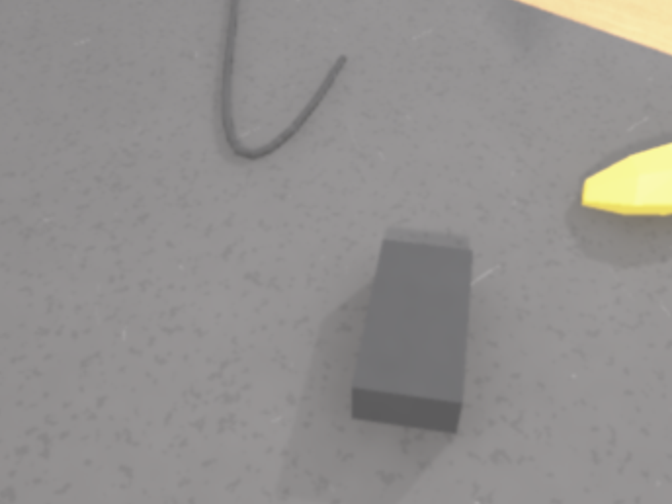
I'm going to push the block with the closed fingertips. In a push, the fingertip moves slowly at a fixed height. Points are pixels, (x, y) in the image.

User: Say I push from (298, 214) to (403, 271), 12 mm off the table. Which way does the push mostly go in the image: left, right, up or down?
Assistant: right

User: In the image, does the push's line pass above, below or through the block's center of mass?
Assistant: Above it

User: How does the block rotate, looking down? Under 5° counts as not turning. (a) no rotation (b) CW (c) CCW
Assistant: b
